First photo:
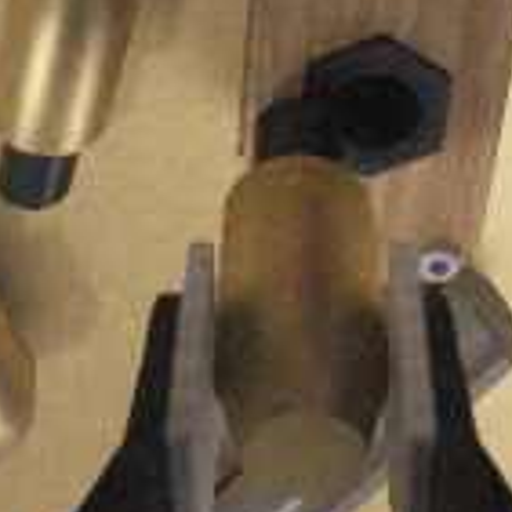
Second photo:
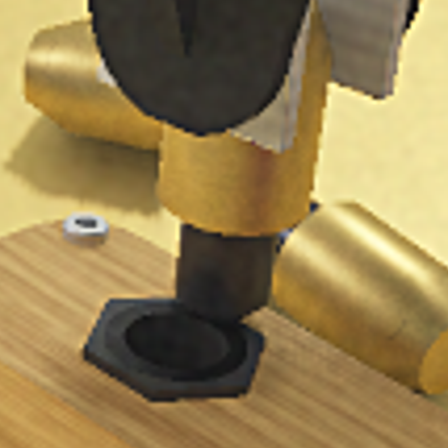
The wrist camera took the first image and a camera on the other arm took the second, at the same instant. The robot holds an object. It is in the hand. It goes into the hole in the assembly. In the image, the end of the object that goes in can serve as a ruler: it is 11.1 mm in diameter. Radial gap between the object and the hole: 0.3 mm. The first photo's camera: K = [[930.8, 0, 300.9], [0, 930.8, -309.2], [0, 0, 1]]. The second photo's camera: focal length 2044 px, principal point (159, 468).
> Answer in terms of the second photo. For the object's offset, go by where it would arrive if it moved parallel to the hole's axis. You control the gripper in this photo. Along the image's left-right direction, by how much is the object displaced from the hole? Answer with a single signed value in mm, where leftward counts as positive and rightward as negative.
-4.3 mm
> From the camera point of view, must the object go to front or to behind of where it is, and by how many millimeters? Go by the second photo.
To front, 9.3 mm
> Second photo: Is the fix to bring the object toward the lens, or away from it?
Toward the lens, 9.3 mm.
